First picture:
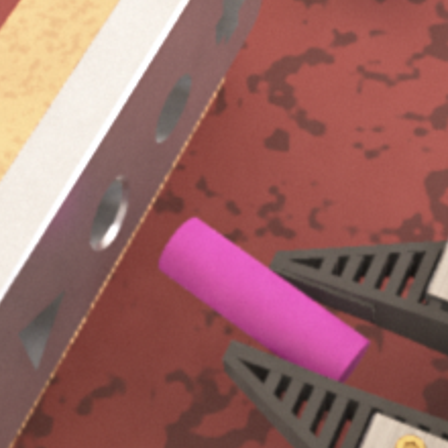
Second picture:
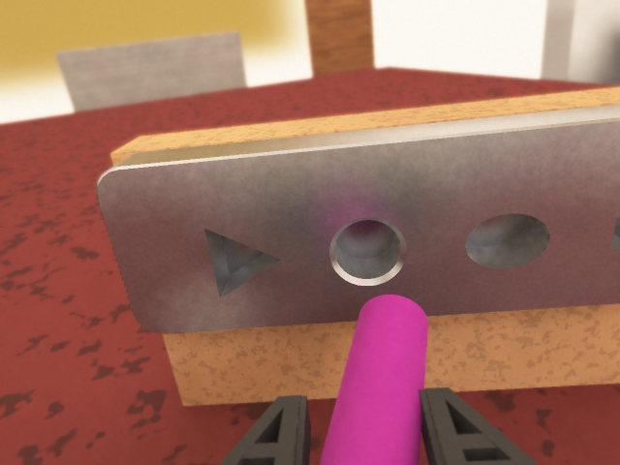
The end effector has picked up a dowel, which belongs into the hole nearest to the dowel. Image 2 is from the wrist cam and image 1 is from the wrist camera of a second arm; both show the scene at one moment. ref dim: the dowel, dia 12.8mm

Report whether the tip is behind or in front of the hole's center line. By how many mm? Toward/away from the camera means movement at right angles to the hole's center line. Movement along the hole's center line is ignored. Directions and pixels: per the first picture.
Behind, 9.2 mm

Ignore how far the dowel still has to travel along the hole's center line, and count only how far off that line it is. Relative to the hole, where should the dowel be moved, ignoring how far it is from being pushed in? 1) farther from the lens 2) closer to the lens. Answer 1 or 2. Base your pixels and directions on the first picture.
2

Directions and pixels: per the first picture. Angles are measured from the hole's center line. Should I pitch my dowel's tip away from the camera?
No.

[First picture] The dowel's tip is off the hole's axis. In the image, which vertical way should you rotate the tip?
Down

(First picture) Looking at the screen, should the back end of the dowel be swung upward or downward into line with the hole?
upward
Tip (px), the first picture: (179, 244)
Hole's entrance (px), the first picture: (110, 213)
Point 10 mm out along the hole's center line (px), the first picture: (156, 231)
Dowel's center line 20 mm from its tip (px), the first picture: (257, 300)
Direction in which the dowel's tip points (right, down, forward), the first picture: [-0.79, -0.57, 0.22]
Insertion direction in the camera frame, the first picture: [-0.91, -0.36, 0.19]
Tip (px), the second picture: (393, 322)
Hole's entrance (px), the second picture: (367, 252)
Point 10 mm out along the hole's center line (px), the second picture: (371, 277)
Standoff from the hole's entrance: 12.5 mm
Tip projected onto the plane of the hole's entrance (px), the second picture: (385, 287)
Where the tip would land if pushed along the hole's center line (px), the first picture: (123, 222)
